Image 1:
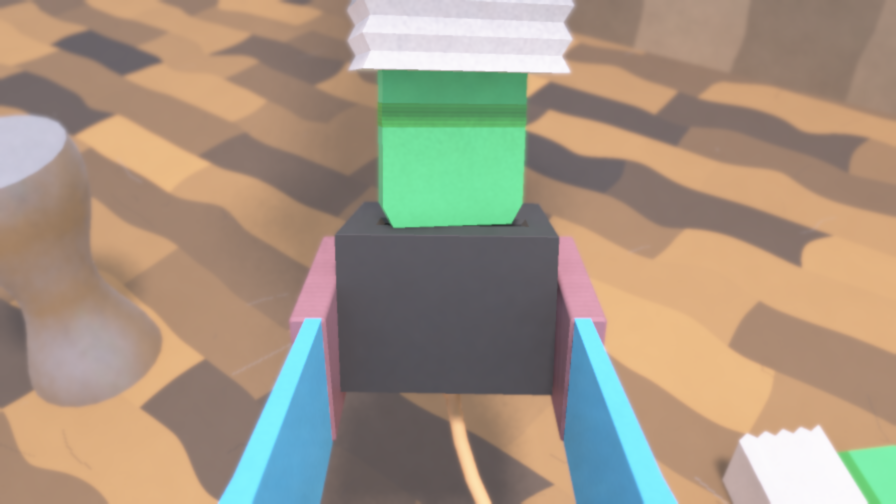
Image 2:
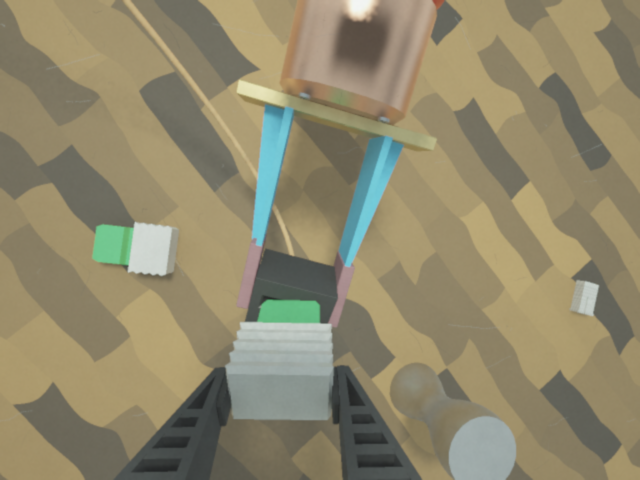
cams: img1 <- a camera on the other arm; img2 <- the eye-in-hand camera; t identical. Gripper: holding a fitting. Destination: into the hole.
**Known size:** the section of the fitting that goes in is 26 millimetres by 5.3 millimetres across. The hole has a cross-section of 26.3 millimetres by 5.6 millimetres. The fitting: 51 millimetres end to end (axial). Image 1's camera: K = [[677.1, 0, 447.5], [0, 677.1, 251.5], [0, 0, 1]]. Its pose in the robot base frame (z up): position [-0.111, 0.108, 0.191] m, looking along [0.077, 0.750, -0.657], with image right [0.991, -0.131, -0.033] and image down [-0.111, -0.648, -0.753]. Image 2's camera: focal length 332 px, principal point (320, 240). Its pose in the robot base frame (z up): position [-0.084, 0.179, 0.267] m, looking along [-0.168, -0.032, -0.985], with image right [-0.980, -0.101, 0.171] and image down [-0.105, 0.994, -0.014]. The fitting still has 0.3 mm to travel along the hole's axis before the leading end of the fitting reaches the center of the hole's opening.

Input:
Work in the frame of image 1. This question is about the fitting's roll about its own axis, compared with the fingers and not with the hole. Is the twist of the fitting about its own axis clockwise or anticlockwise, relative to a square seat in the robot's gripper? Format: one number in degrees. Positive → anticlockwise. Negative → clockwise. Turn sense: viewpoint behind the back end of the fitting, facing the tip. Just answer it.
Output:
-1.5
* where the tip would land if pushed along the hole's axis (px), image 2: (291, 304)
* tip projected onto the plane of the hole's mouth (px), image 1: (450, 224)
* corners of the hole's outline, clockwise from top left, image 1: (385, 218), (521, 219), (523, 225), (381, 224)
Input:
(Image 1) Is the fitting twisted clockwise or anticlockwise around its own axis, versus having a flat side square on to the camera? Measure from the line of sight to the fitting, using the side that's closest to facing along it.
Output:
anticlockwise
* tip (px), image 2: (291, 304)
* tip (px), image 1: (450, 223)
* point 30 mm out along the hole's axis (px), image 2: (284, 355)
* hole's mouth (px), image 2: (289, 308)
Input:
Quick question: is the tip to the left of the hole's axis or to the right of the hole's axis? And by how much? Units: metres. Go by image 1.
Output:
left, 0.0004 m
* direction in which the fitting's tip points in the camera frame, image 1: [-0.02, 0.97, 0.24]
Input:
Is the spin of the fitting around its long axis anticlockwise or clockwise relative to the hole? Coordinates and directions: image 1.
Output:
anticlockwise
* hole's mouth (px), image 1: (452, 222)
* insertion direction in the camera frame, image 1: [-0.01, 0.97, 0.24]
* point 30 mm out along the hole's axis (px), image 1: (453, 57)
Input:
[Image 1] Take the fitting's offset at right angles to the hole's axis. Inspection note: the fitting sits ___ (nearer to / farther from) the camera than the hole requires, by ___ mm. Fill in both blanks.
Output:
Nearer to, 2.5 mm
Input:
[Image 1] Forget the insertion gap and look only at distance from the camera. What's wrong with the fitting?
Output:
Too close to the camera.
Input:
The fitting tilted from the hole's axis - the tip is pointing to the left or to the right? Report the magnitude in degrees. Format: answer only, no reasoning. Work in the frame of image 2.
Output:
right, 0.6°
